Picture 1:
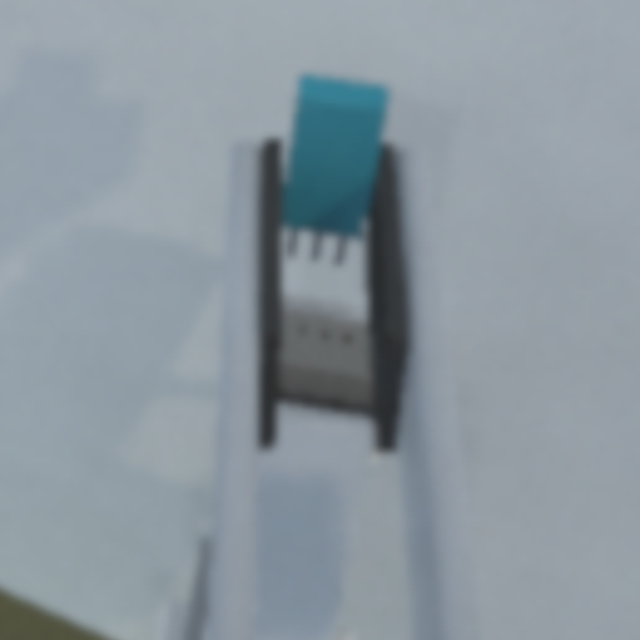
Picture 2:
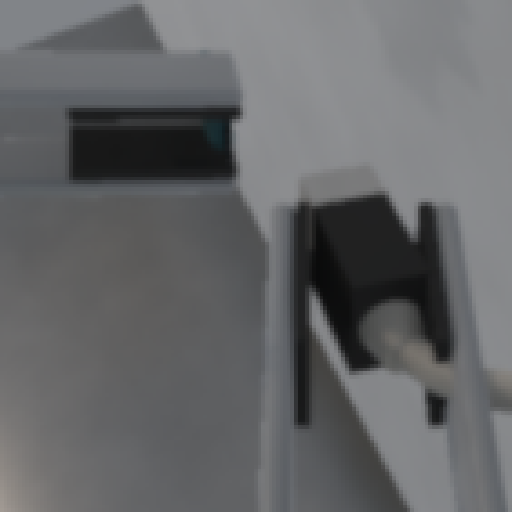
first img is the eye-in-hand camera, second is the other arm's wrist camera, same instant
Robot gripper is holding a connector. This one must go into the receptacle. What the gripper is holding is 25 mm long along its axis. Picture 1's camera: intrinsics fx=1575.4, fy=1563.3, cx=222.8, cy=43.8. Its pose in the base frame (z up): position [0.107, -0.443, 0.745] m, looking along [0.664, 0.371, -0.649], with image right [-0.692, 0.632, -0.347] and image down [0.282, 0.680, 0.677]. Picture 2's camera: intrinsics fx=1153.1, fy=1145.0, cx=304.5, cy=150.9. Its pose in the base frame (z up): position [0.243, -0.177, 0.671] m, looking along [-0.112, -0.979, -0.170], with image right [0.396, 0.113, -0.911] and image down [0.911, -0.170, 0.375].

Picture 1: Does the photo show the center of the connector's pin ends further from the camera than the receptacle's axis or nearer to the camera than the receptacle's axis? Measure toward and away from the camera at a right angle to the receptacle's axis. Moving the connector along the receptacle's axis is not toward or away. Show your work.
Picture 1: leading end at (314, 258), receptacle at (325, 334)
Picture 2: leading end at (231, 147), receptacle at (333, 212)
Let g be the gap along the axis, d the offset away from picture 1's camera, and s the offset to the right in picture 1
s ≈ -2.9 mm
In picture 1 it looks 7.4 mm out along the axis: 0.61 g + 0.79 d + 0.01 s = 7.4
In picture 2 it looks 16.8 mm out along the axis: 0.67 g - 0.22 d + 0.7 s = 16.8
Solving: g = 24.9 mm, d = -9.8 mm
Final answer: nearer
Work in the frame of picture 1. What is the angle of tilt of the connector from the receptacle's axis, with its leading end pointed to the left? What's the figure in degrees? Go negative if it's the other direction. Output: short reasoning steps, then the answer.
Leading end at (314, 258)
20 mm back along its center line: (337, 126)
If it were straight, that would be at (340, 126)
The difference has a component of 2.8 px to the left
At about 10.42 px/mm, that's 2.8 / 10.42 = 0.3 mm
Its tail end leans asin(0.3 / 20) = 1° that way, so its leading end points to the right
Final answer: -1
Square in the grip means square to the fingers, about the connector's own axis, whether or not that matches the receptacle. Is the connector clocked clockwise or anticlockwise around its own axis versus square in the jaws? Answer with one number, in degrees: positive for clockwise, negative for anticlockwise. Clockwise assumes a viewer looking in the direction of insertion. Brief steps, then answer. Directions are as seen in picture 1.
Across its leading end, its midline runs from (287, 254) to (342, 263)
Square in the fingers, that would run from (286, 256) to (342, 260)
So it's rolled about 6° clockwise
Final answer: +6
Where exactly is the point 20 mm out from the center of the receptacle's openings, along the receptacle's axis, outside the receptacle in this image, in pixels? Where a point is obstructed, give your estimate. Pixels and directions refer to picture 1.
(348, 225)
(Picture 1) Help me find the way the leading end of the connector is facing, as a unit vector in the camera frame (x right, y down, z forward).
[-0.07, 0.74, 0.67]
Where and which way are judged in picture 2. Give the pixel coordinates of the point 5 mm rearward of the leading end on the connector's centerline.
(224, 131)
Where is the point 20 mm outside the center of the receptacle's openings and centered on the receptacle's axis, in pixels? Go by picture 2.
(296, 136)
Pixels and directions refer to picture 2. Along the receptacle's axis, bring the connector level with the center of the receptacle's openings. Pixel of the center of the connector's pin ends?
(270, 242)
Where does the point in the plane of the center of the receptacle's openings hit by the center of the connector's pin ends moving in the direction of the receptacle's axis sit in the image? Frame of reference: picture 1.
(288, 395)
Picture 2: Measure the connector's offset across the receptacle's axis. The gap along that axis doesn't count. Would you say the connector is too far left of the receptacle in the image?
Yes
